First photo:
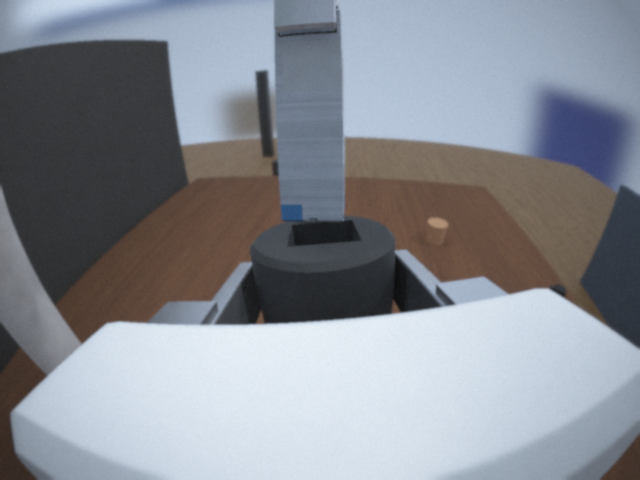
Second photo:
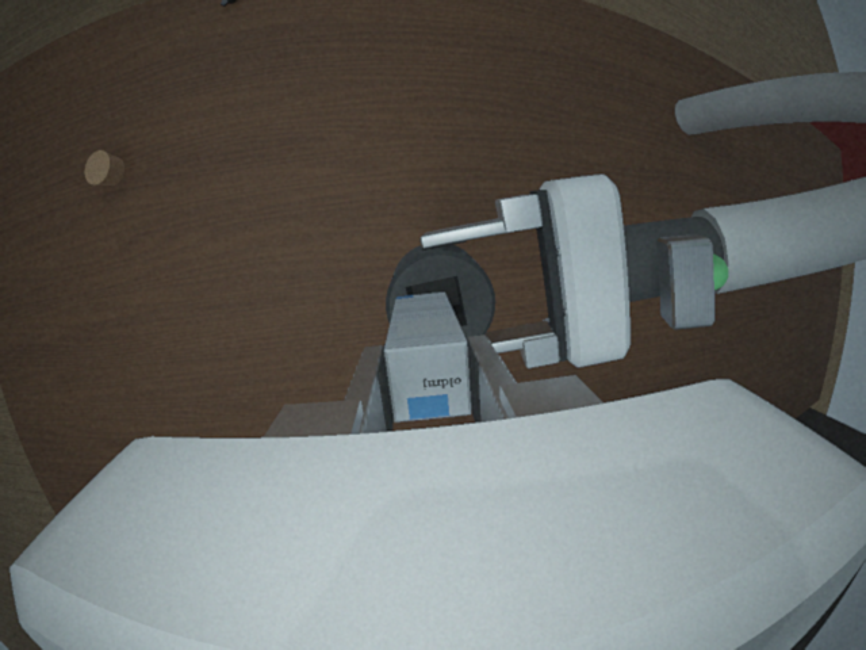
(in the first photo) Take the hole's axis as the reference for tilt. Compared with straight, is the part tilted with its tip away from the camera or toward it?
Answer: It's tilted with its tip away from the camera.

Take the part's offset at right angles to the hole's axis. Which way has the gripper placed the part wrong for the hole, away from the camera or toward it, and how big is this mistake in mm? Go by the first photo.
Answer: Away from the camera, 8 mm.

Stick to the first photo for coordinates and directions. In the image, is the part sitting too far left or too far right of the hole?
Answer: Left

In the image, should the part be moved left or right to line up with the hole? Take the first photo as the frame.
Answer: Right

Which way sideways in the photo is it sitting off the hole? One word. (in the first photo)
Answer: left

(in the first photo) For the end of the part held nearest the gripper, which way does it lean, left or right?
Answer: right

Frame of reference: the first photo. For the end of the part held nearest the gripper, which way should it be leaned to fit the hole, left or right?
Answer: left

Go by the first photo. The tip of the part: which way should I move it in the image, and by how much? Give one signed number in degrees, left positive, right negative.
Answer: -3°
